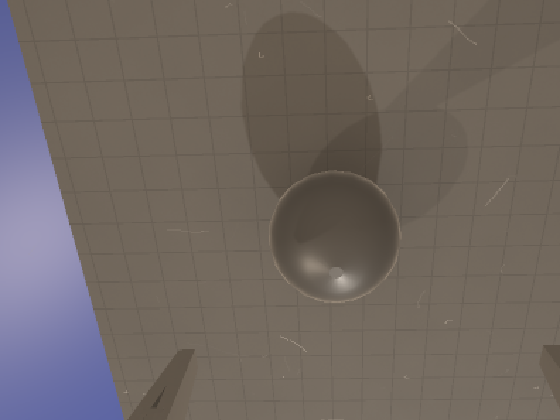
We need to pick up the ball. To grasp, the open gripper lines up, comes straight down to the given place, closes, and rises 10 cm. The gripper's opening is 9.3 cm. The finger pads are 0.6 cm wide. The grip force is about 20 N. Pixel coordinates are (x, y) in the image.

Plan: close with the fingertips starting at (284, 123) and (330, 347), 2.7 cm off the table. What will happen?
It's held firmly, and lifts cleanly.
